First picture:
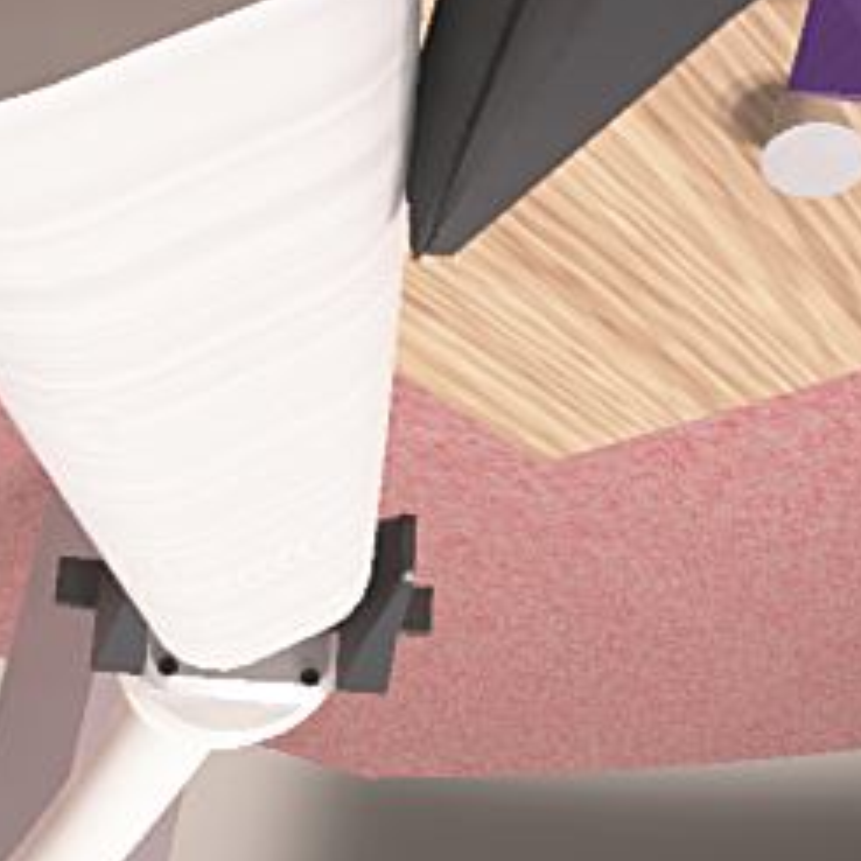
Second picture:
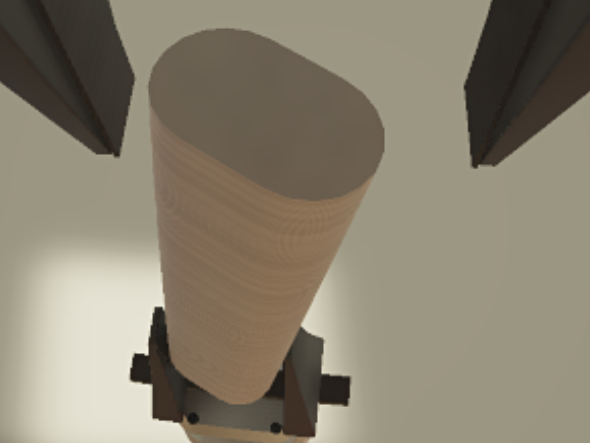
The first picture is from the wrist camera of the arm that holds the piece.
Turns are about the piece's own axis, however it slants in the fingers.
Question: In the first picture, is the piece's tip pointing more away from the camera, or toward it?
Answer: Away
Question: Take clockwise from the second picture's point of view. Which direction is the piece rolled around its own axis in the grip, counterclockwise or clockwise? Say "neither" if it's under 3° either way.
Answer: Clockwise
